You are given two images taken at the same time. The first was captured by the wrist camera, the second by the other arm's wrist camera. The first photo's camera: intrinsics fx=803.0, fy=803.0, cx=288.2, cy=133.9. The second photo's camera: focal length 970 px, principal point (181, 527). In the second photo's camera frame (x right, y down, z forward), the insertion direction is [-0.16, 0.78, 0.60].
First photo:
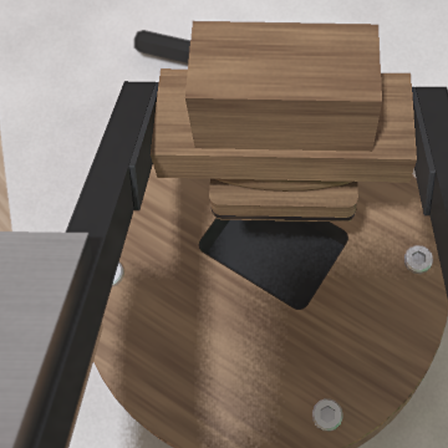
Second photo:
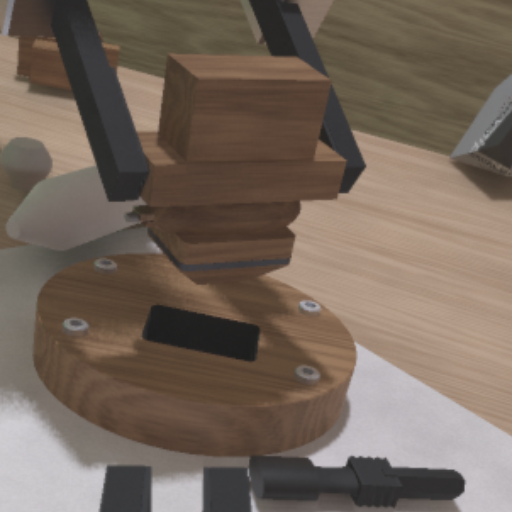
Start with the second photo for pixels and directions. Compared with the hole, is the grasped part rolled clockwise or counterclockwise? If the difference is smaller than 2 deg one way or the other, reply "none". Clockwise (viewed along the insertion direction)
Counterclockwise
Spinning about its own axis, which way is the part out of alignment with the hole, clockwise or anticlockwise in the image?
It's out anticlockwise.
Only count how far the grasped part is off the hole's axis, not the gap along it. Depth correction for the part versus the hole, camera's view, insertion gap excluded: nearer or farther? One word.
farther
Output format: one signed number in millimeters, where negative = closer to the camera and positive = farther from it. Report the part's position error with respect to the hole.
-6.7
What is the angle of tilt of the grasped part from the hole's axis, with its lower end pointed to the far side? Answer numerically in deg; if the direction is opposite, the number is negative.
3
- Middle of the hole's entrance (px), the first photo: (273, 241)
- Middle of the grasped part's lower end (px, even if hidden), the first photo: (284, 186)
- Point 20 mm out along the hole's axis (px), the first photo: (268, 210)
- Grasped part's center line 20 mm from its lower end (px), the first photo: (284, 143)
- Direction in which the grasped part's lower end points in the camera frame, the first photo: [0.00, 0.50, 0.87]
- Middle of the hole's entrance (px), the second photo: (202, 332)
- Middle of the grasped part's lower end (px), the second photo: (213, 272)
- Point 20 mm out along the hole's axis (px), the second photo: (216, 262)
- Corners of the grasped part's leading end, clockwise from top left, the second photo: (178, 264), (230, 261), (249, 281), (196, 285)
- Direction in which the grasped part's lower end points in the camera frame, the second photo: [-0.14, 0.75, 0.65]
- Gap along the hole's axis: 19.9 mm
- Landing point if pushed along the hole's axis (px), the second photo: (200, 343)
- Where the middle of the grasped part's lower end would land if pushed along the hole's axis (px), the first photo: (287, 219)
